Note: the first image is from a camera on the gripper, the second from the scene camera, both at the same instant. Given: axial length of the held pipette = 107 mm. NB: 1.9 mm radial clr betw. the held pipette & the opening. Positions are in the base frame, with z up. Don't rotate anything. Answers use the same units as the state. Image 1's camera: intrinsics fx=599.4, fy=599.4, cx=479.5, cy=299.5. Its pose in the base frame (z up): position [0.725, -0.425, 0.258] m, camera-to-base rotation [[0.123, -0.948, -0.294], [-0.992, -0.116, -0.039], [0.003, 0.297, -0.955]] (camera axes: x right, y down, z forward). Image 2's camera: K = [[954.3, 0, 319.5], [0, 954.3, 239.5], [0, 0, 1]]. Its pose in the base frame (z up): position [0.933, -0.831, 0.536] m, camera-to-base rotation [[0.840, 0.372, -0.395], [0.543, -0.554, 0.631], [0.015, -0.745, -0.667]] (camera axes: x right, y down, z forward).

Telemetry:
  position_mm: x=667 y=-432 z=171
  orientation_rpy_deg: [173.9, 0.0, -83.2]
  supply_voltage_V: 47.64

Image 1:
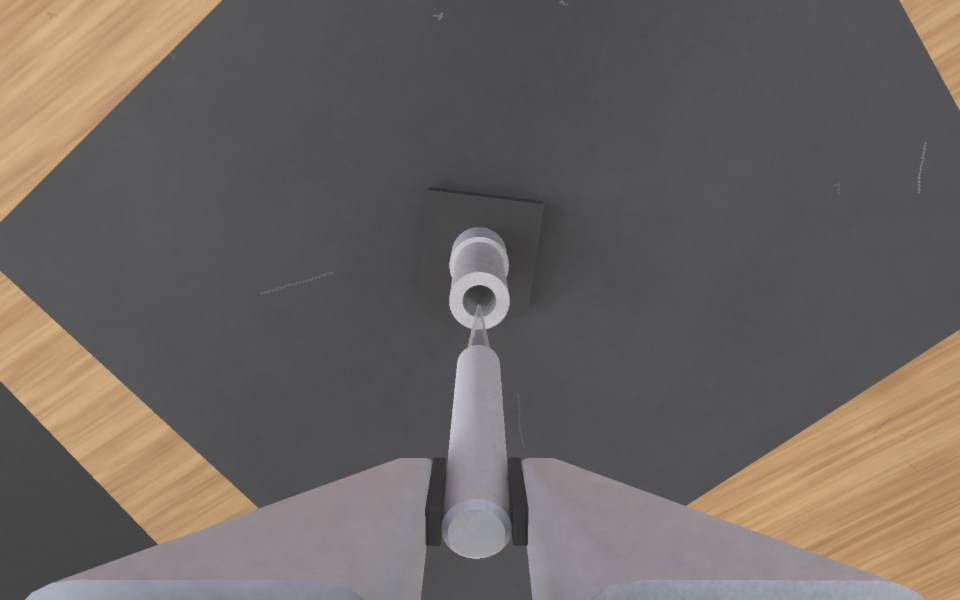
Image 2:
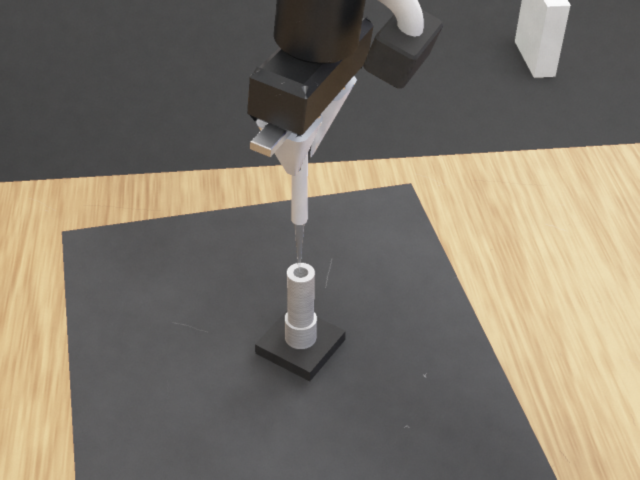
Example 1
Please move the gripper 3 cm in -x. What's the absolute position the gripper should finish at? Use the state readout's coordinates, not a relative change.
x=637 y=-432 z=171

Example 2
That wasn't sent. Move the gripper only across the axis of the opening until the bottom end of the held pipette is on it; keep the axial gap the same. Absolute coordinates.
x=668 y=-432 z=171
